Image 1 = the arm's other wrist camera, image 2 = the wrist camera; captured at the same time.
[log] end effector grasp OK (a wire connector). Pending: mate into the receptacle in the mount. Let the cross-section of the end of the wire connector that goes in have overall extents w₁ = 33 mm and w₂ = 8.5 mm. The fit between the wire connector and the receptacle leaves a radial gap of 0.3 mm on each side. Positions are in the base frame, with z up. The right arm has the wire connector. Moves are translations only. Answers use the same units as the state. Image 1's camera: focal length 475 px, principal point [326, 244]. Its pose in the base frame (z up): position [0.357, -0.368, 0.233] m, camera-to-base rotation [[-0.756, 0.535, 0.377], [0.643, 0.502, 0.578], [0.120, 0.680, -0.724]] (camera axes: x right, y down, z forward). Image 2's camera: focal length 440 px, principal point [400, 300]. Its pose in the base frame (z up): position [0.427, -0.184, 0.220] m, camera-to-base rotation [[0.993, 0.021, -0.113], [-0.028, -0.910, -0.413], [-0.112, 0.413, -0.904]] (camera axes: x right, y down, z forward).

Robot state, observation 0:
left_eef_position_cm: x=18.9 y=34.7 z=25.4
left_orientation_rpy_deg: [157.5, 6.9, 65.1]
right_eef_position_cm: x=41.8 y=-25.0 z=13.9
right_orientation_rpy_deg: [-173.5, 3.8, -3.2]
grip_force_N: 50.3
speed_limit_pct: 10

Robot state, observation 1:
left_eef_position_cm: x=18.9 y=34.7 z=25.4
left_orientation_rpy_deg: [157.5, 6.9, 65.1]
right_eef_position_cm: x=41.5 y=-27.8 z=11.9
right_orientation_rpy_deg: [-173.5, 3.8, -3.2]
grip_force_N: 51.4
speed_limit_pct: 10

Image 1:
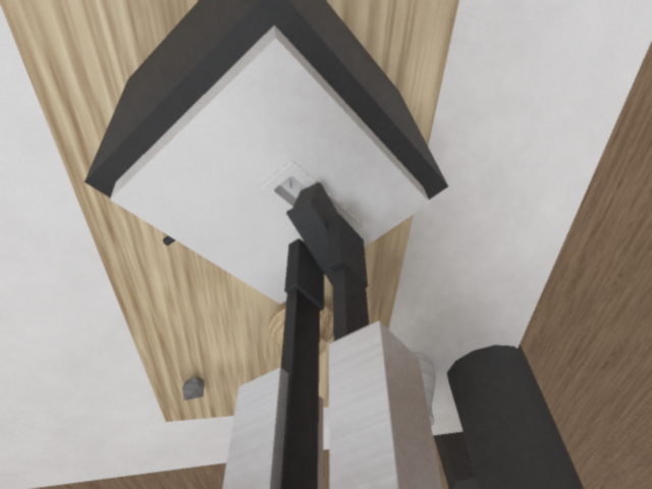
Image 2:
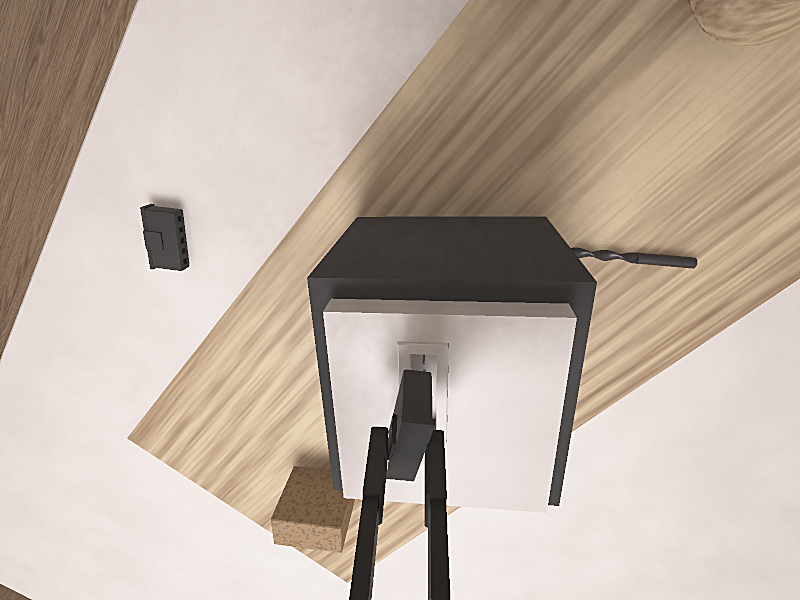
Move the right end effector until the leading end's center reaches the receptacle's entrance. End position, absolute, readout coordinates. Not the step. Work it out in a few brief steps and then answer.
Now at x=41.5 y=-27.8 z=11.9
Move by x=0.4 y=-0.4 z=-0.8
x: 41.5 + 0.4 = 41.9
y: -27.8 - 0.4 = -28.2
z: 11.9 - 0.8 = 11.1
Answer: x=41.9 y=-28.2 z=11.1
